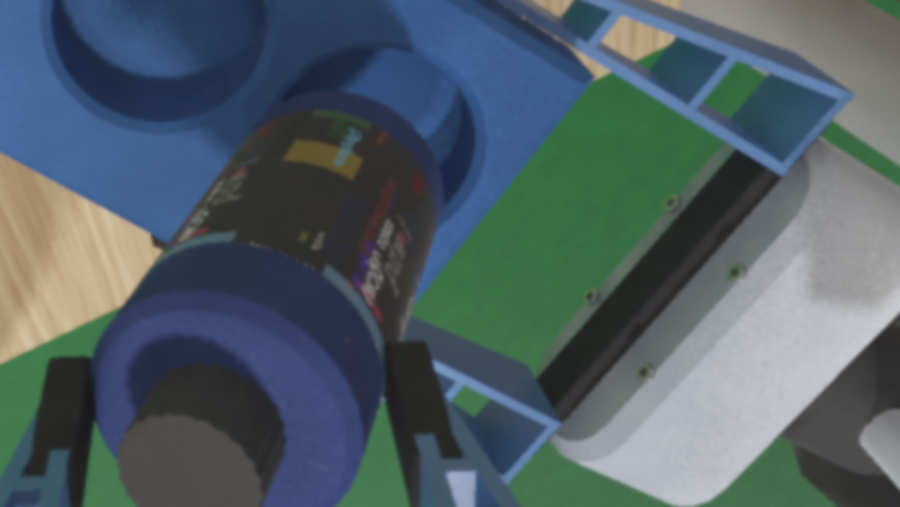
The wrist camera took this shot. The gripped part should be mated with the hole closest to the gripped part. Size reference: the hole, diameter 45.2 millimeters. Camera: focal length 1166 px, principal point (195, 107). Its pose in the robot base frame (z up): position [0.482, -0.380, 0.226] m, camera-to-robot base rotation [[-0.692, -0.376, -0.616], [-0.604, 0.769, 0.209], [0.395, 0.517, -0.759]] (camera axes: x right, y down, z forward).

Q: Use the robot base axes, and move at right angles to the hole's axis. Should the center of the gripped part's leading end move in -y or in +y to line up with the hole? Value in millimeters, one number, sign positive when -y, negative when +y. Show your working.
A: Move right ≈ 8.3 mm, along [-0.48, -0.81, 0.32]
Move away from the camera ≈ 2.3 mm, along [-0.76, 0.57, 0.30]
y: 8.3 × -0.81 + 2.3 × 0.57 = -5.4 mm
Answer: 5.4
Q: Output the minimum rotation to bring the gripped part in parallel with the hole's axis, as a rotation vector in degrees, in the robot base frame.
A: [12, -14, -4]
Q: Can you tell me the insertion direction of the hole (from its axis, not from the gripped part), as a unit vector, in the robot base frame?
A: [-0.43, -0.10, -0.90]
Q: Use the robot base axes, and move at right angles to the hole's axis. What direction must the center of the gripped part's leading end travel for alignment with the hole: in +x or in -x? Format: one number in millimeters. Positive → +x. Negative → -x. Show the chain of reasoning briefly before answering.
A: Move right ≈ 8.3 mm, along [-0.48, -0.81, 0.32]
Move away from the camera ≈ 2.3 mm, along [-0.76, 0.57, 0.30]
x: 8.3 × -0.48 + 2.3 × -0.76 = -5.7 mm
Answer: -5.7
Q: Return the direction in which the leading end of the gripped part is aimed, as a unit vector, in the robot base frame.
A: [-0.62, -0.31, -0.72]
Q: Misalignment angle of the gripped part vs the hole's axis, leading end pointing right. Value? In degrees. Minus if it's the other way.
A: 18
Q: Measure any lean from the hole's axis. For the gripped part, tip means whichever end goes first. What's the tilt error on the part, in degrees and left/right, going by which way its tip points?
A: 18° right
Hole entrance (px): (372, 149)
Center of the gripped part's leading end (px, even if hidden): (340, 183)
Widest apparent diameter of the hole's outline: 211 px
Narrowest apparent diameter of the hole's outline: 188 px
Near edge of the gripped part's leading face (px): (317, 97)
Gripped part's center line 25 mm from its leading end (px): (310, 241)
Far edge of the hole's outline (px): (397, 237)
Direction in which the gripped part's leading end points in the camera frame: [0.33, -0.37, 0.87]
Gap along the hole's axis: 15.9 mm
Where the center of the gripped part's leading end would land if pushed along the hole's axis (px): (332, 150)
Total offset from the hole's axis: 8.6 mm
